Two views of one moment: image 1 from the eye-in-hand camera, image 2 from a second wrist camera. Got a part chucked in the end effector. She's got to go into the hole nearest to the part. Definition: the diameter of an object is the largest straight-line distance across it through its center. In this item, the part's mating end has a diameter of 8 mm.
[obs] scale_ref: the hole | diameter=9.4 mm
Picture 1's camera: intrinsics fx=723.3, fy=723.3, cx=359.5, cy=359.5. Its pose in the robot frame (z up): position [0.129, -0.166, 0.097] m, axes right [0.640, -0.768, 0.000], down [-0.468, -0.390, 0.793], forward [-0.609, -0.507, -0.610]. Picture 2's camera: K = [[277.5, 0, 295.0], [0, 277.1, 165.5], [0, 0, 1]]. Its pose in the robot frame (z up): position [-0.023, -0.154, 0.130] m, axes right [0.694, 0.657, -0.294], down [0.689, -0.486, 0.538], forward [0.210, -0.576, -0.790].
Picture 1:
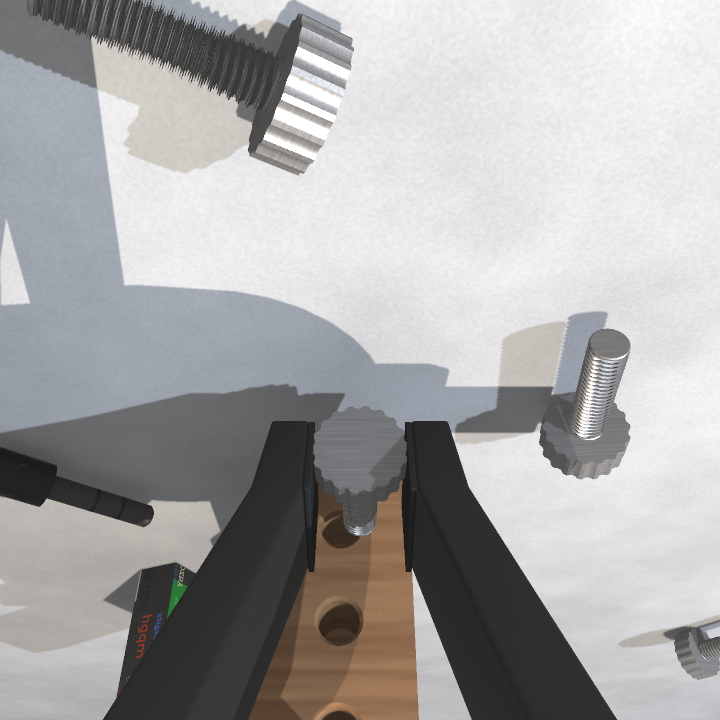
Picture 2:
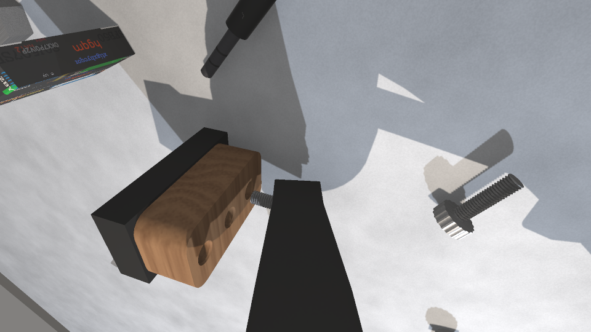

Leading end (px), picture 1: (360, 521)
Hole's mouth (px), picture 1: (340, 526)
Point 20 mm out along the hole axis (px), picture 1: (338, 487)
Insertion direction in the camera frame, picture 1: [0.00, 0.61, 0.79]
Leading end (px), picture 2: (253, 196)
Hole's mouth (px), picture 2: (249, 190)
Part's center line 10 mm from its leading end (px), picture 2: (269, 201)
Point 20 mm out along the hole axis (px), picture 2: (283, 198)
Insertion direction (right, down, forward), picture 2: [-0.95, -0.22, 0.21]
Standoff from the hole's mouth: 1.9 mm
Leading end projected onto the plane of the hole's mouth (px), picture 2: (250, 196)
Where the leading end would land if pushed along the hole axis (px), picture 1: (360, 524)
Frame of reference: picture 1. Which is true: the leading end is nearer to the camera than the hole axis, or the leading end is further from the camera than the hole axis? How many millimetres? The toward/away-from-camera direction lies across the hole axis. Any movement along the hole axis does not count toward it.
Further, 0.4 mm
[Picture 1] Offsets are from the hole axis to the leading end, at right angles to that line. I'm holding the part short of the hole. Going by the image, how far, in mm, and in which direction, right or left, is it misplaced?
4.7 mm, right
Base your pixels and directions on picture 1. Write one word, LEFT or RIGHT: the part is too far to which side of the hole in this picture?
RIGHT
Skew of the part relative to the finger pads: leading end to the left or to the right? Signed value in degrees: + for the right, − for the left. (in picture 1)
0
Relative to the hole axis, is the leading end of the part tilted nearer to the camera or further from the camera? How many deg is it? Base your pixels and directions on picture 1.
Further, 2°
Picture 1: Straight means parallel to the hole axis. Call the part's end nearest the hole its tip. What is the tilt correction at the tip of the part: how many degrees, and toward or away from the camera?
2° toward the camera
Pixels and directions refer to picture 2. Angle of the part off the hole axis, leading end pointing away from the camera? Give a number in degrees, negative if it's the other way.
+2
